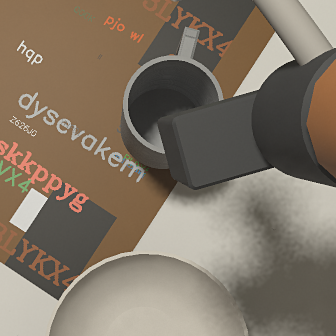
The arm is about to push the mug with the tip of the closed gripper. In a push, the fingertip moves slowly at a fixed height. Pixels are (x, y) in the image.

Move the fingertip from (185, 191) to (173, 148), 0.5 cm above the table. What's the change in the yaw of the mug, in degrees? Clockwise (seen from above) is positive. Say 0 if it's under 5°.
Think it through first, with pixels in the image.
In the image, it goes mostly up.
The center of mass is at (168, 111). Projected to the push's height, it's at (164, 119).
The push's line passes through the center of mass.
Pushing up, through the center of mass, slides it with almost no turn.
Answer: 0
